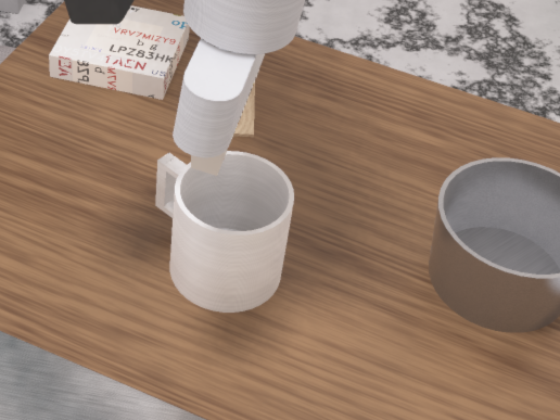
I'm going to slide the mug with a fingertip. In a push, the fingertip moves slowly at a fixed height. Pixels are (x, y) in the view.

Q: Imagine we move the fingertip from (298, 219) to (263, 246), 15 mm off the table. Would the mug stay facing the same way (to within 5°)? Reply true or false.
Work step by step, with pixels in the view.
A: In the view, it goes mostly left.
The center of mass is at (223, 233). Projected to the push's height, it's at (221, 250).
The push's line passes below the center of mass.
Pushing left, below the center of mass, turns it clockwise.
Answer: false
